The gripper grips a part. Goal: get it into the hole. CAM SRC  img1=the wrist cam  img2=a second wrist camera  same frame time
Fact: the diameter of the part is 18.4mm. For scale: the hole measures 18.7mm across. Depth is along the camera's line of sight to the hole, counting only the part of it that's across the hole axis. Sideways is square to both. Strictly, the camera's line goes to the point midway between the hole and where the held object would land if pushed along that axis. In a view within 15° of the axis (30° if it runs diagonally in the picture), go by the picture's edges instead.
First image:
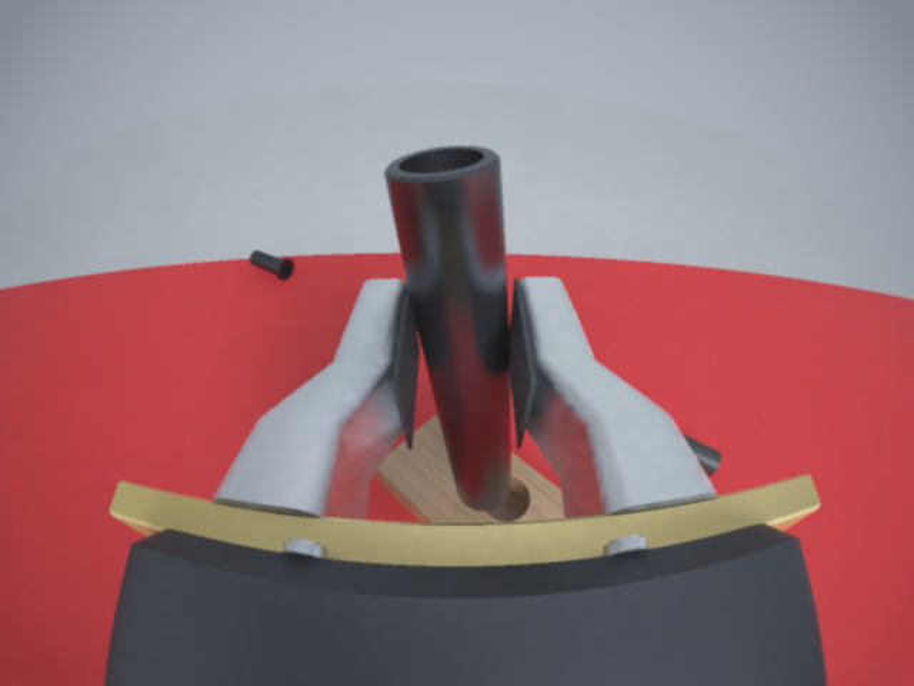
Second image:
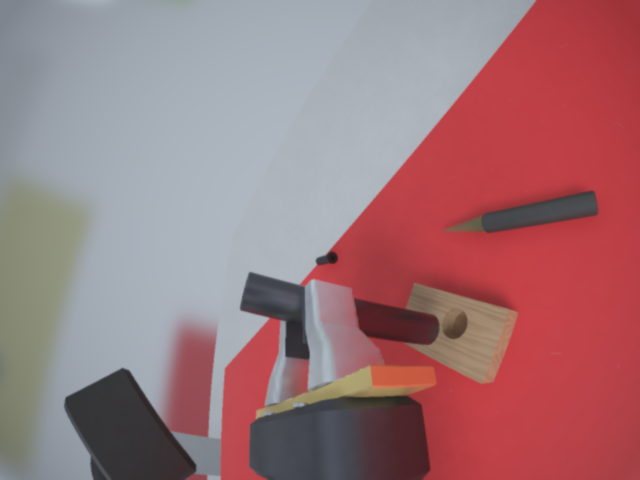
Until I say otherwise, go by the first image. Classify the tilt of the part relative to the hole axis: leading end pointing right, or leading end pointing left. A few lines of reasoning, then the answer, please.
Leading end at [483, 486]
50 mm back along its center line: [471, 389]
If it were straight, that would be at [508, 404]
The difference has a component of 39.8 px left
At about 4.28 px/mm, that's 39.8 / 4.28 = 9.3 mm
Its back end leans asin(9.3 / 50) = 11° that way, so its leading end points right
Final answer: Right

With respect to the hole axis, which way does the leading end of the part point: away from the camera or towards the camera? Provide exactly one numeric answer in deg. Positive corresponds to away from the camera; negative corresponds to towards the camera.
-1

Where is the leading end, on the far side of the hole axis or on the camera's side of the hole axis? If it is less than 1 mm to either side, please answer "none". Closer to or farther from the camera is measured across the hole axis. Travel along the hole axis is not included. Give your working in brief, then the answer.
The first image: leading end at [483, 486], hole at [505, 498]
The second image: leading end at [428, 329], hole at [454, 323]
Let g be the gap along the axis, d the offset away from the first image's camera, and s the offset to the right in the first image
s ≈ -8.6 mm
In the first image it looks 0.6 mm out along the axis: 0.38 g + 0.92 d + 0.07 s = 0.6
In the second image it looks 14.0 mm out along the axis: 0.56 g + 0.18 d - 0.81 s = 14.0
Solving: g = 14.0 mm, d = -4.5 mm
Final answer: Camera's side
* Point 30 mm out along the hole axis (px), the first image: [521, 464]
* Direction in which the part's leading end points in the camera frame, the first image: [0.11, 0.74, 0.66]
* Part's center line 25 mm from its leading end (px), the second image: [393, 323]
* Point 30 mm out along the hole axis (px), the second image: [423, 317]
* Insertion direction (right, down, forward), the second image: [0.86, 0.31, 0.41]
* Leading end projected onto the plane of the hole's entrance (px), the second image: [442, 331]
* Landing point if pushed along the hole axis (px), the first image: [479, 500]
